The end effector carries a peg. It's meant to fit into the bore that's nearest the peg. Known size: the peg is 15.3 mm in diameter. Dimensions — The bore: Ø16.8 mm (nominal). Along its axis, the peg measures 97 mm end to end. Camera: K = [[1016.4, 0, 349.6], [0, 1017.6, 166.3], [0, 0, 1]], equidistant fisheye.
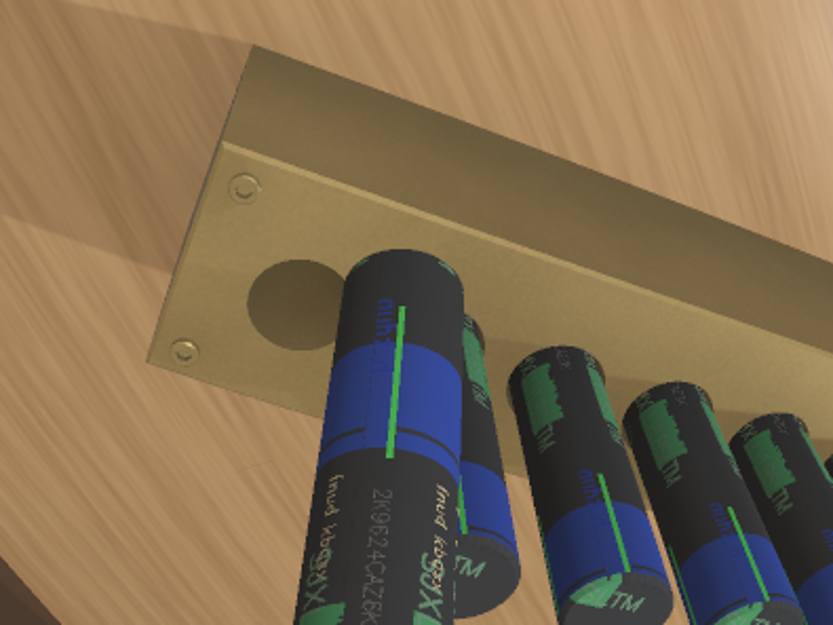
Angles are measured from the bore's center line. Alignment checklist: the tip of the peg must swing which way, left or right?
left
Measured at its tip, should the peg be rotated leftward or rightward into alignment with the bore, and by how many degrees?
Leftward, 5°
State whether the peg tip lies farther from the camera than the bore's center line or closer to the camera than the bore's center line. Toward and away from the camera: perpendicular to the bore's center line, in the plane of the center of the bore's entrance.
Closer
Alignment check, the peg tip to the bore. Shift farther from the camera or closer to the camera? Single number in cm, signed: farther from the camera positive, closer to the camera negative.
1.76
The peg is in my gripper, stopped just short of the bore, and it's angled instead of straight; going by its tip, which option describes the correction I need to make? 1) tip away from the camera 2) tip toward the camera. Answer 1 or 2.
1
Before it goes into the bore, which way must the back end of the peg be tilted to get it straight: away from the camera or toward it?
The back end must be tilted 13° toward the camera.
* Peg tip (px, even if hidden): [403, 290]
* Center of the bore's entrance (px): [300, 306]
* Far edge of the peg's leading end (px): [402, 328]
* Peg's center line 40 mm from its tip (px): [379, 562]
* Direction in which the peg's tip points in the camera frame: [0.10, -0.59, 0.80]
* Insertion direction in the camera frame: [0.01, -0.40, 0.92]
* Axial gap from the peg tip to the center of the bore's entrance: 2.43 cm
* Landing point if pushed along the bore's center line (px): [397, 206]
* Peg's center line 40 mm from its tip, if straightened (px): [420, 506]
